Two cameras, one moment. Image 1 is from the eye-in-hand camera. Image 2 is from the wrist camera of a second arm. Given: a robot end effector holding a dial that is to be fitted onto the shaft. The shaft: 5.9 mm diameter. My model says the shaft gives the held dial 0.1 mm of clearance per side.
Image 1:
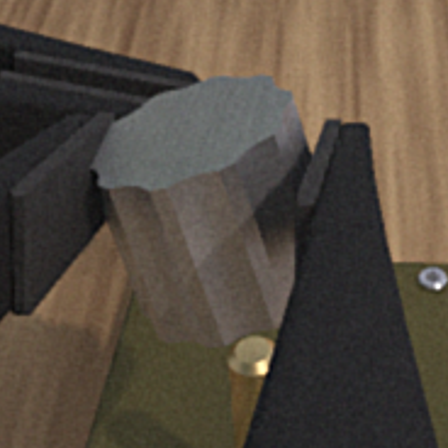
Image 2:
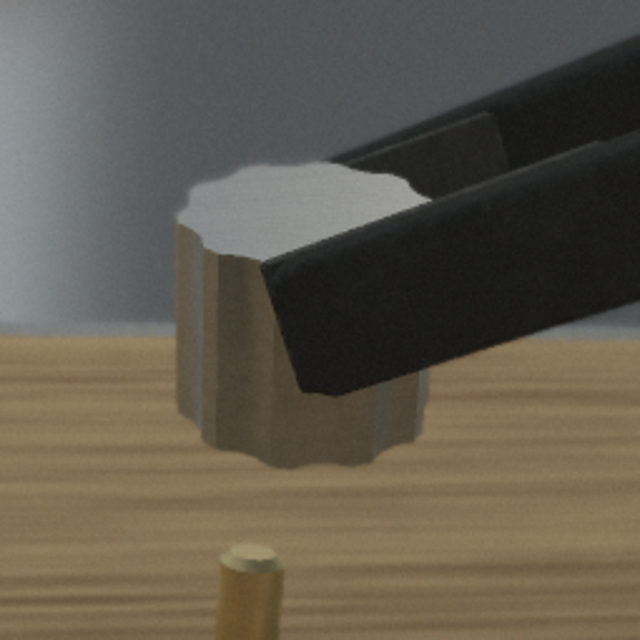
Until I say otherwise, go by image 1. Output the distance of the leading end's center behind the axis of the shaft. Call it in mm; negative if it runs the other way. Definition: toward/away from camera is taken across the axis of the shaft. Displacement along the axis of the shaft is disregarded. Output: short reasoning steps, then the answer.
Image 1: leading end at (242, 276), shaft at (253, 349)
Image 2: leading end at (301, 403), shaft at (253, 552)
Let g be the gap along the axis, d the offset away from image 1's camera, and s the offset to the right in image 1
s ≈ -0.6 mm
In image 1 it looks 7.5 mm out along the axis: 0.7 g + 0.71 d = 7.5
In image 2 it looks 13.5 mm out along the axis: 0.94 g - 0.14 d + 0.3 s = 13.5
Solving: g = 14.1 mm, d = -3.3 mm
Final answer: -3.3
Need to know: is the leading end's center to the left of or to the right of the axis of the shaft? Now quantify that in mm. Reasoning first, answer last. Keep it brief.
Leading end at (242, 276), shaft at (253, 349)
Gap along the axis ≈ 14.0 mm
Pushed straight on, it lands at (249, 372)
Its miss has a component of 5.1 px to the left
Scale that way ≈ 8.88 px/mm
Offset = 5.1 / 8.88 = 0.6 mm
Final answer: 0.6 mm left
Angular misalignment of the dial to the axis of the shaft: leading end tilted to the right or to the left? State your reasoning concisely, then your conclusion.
Leading end at (242, 276)
10 mm back along its center line: (214, 198)
If it were straight, that would be at (237, 202)
The difference has a component of 22.7 px to the left
At about 9.67 px/mm, that's 22.7 / 9.67 = 2.3 mm
Its rear end leans asin(2.3 / 10) = 13° that way, so its leading end points to the right
Final answer: Right
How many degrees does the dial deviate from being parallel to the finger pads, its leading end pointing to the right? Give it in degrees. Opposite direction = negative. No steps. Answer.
+15
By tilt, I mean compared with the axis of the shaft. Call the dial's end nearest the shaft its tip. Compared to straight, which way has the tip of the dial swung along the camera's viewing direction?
Toward the camera
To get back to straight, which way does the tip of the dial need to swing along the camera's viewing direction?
Away from the camera
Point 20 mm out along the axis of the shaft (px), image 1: (243, 211)
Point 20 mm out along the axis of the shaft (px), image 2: (269, 336)
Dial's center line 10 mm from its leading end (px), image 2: (304, 302)
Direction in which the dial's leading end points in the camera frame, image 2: [0.06, 0.89, 0.45]
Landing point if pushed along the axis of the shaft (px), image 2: (289, 552)
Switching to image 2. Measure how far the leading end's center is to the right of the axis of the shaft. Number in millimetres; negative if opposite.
+3.2
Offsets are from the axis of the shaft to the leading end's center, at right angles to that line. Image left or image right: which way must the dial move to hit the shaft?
Image left
